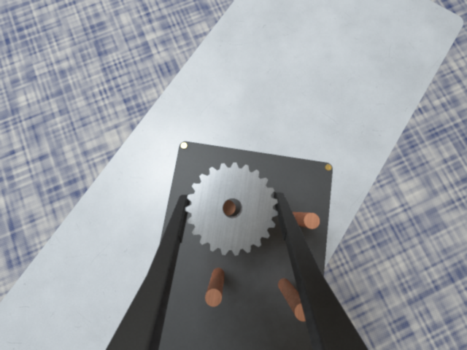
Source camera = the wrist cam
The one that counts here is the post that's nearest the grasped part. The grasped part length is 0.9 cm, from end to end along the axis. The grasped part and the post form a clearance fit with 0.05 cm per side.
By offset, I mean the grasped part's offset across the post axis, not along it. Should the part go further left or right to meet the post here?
left
